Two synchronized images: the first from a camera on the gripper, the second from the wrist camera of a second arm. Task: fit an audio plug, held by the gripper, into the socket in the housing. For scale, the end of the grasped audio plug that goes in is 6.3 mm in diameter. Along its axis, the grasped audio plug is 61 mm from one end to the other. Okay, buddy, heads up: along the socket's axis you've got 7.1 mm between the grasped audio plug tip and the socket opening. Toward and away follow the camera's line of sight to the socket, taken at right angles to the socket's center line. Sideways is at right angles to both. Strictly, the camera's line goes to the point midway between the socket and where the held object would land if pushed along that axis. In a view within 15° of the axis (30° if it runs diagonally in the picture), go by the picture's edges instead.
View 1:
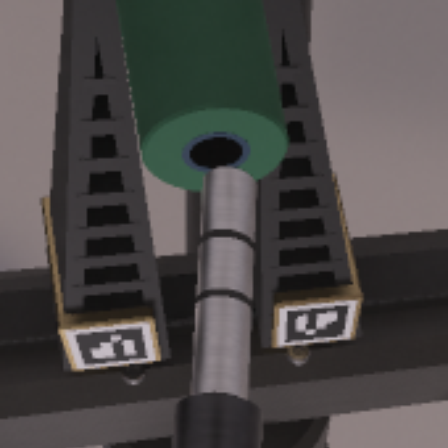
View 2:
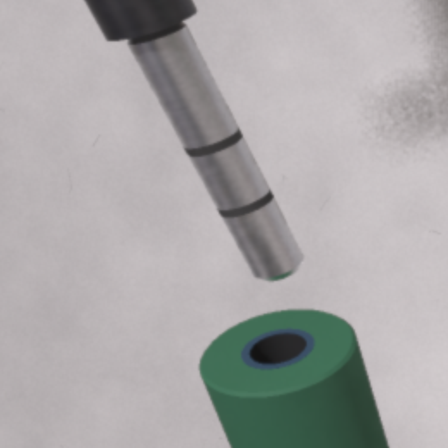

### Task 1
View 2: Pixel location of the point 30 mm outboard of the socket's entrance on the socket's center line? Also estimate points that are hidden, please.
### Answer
(195, 114)
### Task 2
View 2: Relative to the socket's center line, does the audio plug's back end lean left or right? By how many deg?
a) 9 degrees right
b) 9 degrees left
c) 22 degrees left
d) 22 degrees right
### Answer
b
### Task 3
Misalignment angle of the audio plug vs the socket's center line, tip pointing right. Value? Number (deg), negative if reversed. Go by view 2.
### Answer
+9
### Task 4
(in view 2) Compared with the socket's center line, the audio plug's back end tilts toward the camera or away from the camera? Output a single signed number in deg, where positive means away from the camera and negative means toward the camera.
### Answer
+8
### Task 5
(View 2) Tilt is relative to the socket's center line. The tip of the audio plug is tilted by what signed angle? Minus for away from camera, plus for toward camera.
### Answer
+8°
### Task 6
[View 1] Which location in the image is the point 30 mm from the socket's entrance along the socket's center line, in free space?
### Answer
(256, 377)
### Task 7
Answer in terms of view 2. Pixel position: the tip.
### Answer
(282, 272)
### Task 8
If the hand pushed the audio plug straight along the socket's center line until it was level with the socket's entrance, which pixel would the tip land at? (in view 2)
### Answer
(298, 320)
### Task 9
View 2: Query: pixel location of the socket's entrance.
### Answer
(278, 348)
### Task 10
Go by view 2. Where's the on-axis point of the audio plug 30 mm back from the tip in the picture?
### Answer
(152, 24)
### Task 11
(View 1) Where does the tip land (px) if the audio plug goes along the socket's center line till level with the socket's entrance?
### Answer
(220, 122)
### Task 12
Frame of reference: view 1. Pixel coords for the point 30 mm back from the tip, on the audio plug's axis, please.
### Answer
(219, 411)
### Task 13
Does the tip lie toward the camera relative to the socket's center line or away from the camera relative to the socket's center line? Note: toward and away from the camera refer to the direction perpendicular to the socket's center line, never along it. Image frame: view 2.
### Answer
Away
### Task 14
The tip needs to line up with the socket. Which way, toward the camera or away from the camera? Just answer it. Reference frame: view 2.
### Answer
Toward
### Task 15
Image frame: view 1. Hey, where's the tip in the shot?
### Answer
(230, 177)
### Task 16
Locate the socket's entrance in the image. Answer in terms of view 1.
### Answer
(216, 152)
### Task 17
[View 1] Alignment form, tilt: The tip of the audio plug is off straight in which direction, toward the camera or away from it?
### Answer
The tip is off straight by 5° away from the camera.
